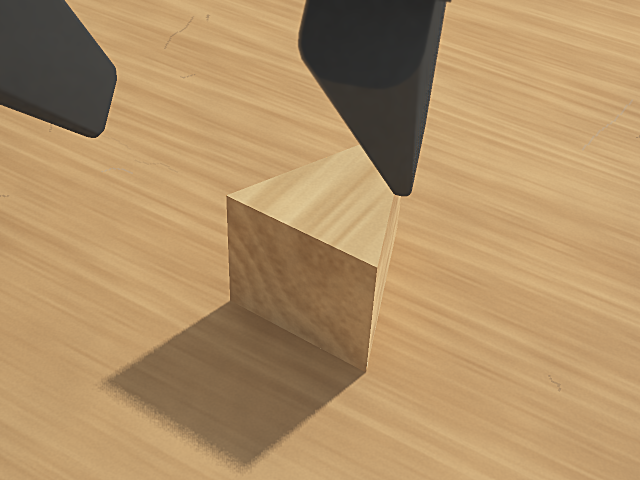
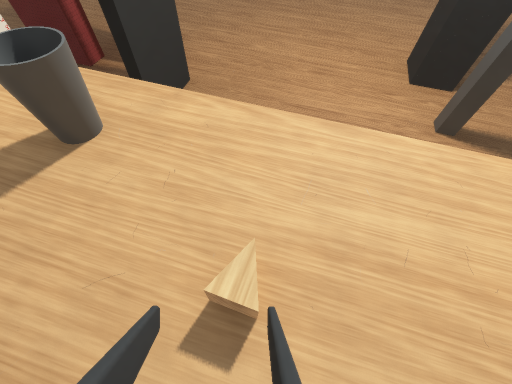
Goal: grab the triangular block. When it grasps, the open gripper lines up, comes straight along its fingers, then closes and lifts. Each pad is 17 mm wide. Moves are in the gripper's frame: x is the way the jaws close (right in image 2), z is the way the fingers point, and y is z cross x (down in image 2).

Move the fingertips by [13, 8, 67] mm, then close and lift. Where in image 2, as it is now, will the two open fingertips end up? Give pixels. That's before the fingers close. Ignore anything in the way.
[203, 279] and [276, 279]

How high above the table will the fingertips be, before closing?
25 mm

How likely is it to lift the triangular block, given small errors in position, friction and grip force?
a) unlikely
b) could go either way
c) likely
c

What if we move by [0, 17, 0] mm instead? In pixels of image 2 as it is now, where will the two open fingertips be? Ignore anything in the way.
[160, 345] and [266, 345]

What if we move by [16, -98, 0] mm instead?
[186, 149] and [300, 151]

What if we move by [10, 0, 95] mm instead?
[205, 258] and [270, 259]

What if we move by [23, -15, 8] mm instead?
[201, 286] and [303, 286]

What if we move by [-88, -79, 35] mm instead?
[46, 177] and [140, 179]

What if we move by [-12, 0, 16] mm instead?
[149, 301] and [246, 302]

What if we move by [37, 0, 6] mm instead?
[224, 311] and [326, 312]

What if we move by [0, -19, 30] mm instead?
[175, 266] and [265, 267]
